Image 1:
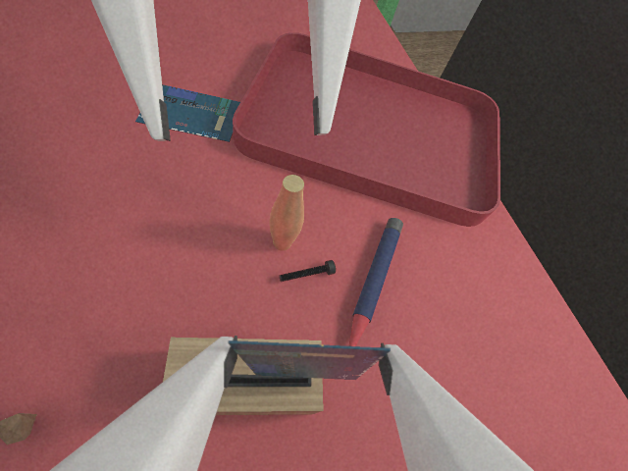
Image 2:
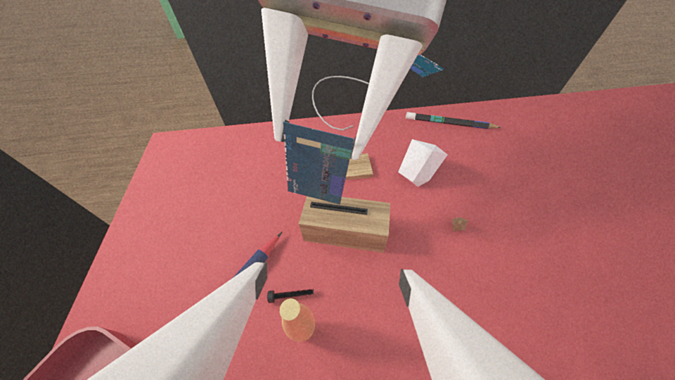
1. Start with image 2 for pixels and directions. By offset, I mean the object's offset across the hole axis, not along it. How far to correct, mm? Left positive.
-23.9 mm
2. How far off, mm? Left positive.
23.9 mm
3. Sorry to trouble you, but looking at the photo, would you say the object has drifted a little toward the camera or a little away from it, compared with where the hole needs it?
away
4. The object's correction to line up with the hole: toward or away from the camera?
Toward
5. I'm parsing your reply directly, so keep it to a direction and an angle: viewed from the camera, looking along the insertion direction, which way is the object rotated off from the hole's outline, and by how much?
clockwise 3.1°
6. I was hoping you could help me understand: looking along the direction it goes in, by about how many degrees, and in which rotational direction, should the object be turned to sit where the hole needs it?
3.1° counterclockwise
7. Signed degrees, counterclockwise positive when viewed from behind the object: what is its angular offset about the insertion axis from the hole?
-3.1
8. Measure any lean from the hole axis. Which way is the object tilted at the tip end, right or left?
Left
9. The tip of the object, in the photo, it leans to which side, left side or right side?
left
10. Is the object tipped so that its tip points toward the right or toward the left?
Its tip points toward the left.
